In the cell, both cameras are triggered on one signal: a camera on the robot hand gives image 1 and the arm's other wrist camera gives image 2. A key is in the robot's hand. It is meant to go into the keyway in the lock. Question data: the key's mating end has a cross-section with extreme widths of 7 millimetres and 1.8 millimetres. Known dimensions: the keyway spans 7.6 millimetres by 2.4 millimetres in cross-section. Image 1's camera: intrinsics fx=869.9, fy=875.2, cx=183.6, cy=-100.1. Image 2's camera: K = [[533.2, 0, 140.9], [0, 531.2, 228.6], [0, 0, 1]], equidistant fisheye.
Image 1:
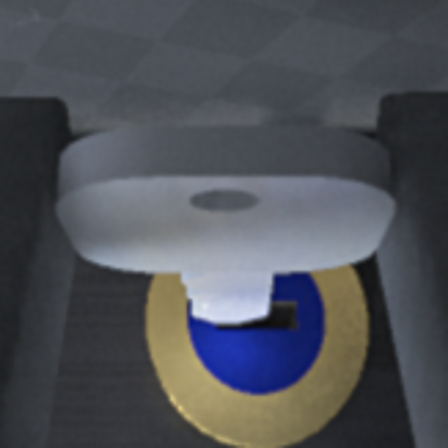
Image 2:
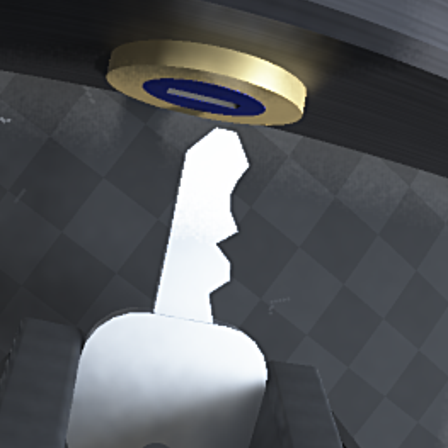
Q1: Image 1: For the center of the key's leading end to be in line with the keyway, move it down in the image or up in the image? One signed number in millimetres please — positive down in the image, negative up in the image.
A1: -0.2

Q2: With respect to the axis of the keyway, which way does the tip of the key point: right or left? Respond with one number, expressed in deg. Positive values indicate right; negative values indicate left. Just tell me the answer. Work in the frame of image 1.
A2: 0.1

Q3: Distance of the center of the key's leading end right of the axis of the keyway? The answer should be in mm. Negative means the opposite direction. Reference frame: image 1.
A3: -2.7

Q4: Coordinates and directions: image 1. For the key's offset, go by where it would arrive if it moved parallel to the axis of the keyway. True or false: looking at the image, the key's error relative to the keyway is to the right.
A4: False
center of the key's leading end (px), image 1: (226,311)
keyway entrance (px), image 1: (256,315)
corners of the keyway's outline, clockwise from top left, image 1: (215,301), (296,301), (298,330), (215,330)
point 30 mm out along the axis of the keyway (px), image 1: (267,217)
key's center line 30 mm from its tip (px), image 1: (224,206)
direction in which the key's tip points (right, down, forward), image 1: [0.04, 0.59, 0.80]
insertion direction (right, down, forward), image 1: [0.04, 0.59, 0.80]
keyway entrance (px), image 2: (203,98)
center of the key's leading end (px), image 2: (224,131)
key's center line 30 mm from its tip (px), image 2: (164,409)
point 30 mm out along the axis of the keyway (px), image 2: (144,379)
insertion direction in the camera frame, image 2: [0.20, -0.98, -0.03]
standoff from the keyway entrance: 3.0 mm
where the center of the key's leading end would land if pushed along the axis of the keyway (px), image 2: (229,104)
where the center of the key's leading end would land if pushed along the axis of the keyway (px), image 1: (226,318)

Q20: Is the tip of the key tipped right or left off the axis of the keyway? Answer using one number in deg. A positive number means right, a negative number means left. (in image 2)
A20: 0.0
